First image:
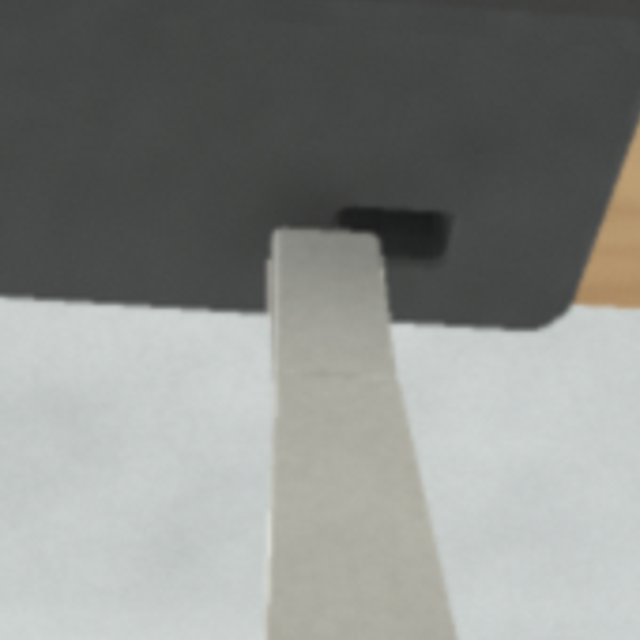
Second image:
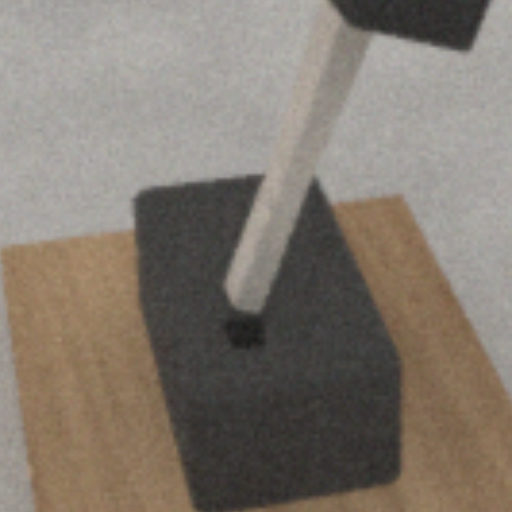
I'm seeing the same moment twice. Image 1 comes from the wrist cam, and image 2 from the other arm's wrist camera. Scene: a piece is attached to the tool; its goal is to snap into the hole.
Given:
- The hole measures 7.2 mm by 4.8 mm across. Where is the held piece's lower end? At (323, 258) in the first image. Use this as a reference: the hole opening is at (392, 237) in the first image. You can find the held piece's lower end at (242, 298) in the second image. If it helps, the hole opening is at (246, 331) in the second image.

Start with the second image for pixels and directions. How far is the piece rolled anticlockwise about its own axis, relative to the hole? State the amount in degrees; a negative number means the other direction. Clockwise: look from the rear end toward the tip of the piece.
1
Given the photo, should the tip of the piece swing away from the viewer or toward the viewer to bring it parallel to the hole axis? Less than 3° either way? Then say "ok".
Away
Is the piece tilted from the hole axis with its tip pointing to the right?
No
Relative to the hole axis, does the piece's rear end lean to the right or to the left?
Right
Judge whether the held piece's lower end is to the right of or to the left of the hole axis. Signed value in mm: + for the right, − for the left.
-0.3
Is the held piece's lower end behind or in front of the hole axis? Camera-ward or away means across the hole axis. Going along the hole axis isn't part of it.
Behind
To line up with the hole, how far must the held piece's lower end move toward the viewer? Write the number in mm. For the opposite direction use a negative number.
4.5
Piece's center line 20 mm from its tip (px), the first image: (338, 447)
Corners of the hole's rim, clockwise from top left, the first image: (340, 209), (456, 217), (443, 265), (330, 258)
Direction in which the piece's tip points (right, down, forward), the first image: [0.00, -0.53, 0.84]
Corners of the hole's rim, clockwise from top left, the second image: (223, 319), (259, 314), (269, 343), (233, 349)
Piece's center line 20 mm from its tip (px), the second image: (290, 168)
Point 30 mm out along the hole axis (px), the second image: (239, 131)
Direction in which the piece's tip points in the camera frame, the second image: [-0.36, 0.88, 0.29]
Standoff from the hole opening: 2.4 mm
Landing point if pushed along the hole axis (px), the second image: (243, 313)
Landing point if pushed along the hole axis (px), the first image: (322, 229)
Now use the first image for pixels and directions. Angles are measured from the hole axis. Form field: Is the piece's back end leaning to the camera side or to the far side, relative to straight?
The back end leans 21° to the camera side.
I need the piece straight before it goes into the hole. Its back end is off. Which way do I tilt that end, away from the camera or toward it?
Away from the camera.
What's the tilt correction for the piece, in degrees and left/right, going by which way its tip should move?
2° right
